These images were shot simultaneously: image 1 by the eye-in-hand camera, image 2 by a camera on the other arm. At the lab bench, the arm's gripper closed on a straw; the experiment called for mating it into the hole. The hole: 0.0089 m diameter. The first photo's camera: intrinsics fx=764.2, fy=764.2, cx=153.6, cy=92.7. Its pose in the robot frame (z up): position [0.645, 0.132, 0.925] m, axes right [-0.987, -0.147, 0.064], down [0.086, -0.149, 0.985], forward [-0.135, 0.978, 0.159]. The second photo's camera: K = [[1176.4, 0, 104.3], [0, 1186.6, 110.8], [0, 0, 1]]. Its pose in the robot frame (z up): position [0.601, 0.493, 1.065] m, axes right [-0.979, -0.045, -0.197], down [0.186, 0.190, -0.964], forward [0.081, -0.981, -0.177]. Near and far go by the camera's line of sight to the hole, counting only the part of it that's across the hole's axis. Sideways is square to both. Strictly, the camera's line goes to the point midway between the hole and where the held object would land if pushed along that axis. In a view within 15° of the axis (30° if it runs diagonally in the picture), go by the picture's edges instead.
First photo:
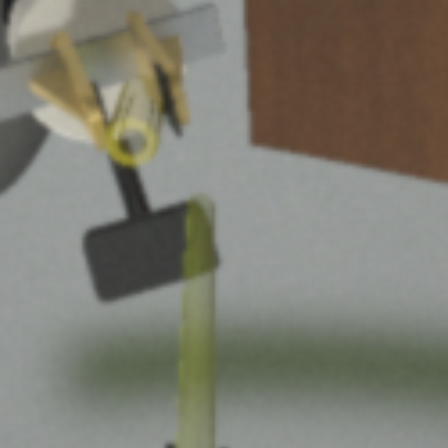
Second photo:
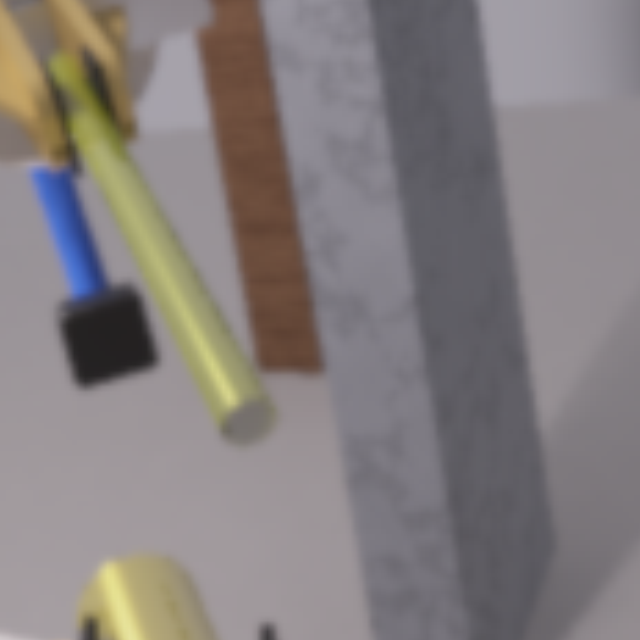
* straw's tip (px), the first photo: (201, 204)
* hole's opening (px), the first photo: (131, 142)
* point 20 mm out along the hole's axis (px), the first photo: (123, 173)
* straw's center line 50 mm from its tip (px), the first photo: (198, 321)
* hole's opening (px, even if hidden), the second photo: (135, 602)
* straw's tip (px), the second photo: (249, 422)
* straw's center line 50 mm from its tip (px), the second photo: (147, 231)
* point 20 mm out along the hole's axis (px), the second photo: (101, 504)
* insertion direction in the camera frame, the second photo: [0.23, 0.33, -0.92]
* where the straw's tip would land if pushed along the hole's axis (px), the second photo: (258, 438)
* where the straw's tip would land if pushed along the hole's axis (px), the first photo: (201, 198)
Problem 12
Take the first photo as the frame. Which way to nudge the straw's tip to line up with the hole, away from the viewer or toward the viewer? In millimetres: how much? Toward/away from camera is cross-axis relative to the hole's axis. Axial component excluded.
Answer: toward, 15.4 mm
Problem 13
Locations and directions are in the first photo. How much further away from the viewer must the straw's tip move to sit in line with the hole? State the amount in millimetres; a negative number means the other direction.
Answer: -15.4
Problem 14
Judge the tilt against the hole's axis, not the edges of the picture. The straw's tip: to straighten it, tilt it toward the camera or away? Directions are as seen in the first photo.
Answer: Away, by 4°.
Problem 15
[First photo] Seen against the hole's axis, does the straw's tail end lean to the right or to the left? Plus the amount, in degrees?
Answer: right, 1°
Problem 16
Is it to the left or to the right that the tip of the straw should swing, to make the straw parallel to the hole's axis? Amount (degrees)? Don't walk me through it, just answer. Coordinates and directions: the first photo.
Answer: right, 1°
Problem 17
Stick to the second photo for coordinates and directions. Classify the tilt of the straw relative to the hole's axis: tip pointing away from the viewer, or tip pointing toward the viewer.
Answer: away
